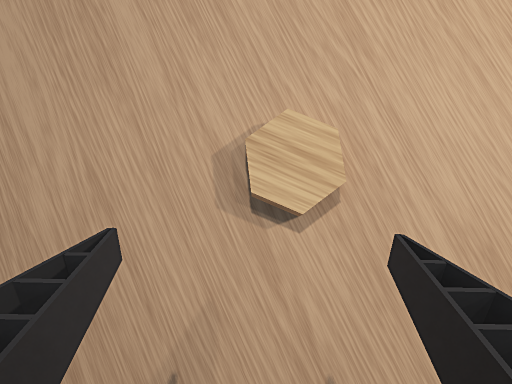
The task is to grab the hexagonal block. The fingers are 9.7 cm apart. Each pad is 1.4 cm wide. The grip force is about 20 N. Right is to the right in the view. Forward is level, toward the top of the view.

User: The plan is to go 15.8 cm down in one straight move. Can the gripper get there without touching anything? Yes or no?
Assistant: No
